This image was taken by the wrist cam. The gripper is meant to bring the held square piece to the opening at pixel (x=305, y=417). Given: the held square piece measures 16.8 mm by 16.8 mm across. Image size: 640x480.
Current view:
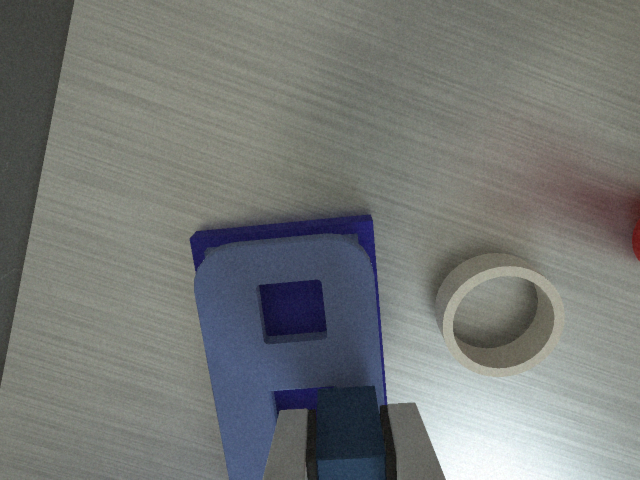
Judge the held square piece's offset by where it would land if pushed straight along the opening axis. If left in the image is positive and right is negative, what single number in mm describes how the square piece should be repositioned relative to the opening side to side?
+12.6 mm
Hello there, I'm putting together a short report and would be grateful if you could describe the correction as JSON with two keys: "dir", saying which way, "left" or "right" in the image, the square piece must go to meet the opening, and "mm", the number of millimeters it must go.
{"dir": "left", "mm": 12.6}
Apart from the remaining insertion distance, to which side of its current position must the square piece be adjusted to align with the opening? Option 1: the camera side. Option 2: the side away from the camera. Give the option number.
2
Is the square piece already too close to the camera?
Yes
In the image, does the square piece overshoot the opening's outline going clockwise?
Yes.
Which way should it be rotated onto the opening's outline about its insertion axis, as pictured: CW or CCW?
CCW
